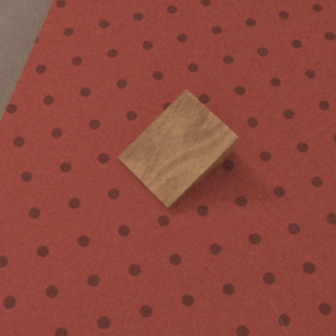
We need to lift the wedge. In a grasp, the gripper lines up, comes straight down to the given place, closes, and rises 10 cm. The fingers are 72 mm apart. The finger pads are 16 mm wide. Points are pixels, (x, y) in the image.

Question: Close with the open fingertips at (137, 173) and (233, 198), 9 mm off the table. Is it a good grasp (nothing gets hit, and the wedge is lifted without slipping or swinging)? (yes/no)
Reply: no
